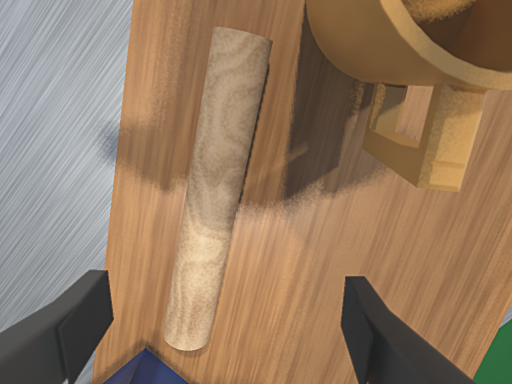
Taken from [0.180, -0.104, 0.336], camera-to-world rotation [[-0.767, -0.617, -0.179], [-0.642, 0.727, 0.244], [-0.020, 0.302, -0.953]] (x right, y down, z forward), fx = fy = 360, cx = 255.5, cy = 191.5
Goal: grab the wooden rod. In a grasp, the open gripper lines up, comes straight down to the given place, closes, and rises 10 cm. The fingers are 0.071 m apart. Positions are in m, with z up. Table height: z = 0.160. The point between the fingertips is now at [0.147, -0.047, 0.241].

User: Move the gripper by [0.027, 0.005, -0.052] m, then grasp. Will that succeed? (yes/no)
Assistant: no

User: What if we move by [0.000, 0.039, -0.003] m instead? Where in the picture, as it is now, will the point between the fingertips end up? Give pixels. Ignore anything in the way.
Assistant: [156, 366]

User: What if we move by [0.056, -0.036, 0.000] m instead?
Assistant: [140, 80]
